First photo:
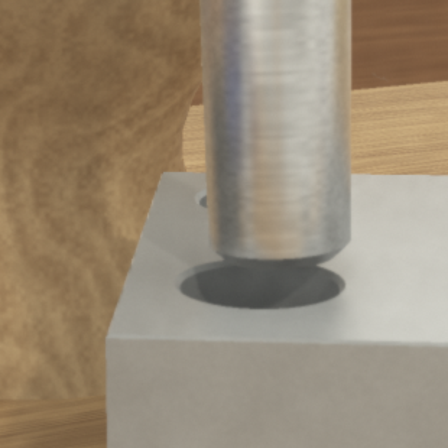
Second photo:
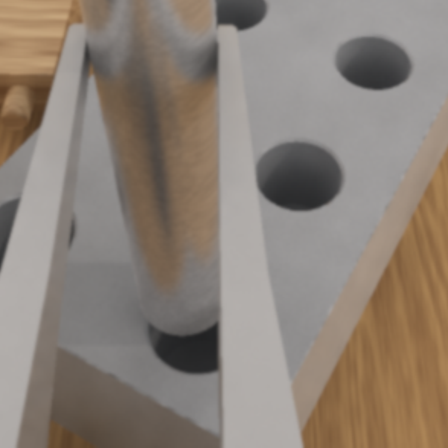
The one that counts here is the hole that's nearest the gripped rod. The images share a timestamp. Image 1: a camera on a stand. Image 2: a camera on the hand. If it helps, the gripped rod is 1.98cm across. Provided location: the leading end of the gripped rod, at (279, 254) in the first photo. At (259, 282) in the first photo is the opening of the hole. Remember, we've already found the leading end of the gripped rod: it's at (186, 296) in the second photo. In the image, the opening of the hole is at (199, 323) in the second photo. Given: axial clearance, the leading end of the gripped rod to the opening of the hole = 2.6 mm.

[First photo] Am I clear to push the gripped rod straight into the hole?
Not yet. Tilt the gripped rod's upper end 3 degrees right, pivoting on its bottom. Move the gripped rod 2.7 mm left and 4.9 mm toward the camera. Then guide it straight in.
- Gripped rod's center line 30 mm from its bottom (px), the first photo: (275, 33)
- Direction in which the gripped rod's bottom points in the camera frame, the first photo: [0.06, 0.93, 0.37]
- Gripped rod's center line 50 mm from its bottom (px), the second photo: (167, 151)
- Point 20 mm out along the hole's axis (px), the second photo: (197, 270)
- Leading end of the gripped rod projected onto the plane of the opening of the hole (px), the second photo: (186, 303)
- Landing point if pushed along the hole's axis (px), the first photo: (279, 272)

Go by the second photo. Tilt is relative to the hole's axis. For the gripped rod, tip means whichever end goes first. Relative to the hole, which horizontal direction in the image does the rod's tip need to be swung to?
Left

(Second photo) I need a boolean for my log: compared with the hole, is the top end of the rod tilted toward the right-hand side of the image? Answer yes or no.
no

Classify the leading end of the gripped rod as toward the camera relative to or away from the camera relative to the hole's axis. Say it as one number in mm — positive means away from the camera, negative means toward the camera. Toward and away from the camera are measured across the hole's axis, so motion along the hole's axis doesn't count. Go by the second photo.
4.9

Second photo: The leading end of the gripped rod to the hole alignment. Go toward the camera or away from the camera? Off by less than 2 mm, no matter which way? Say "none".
Toward
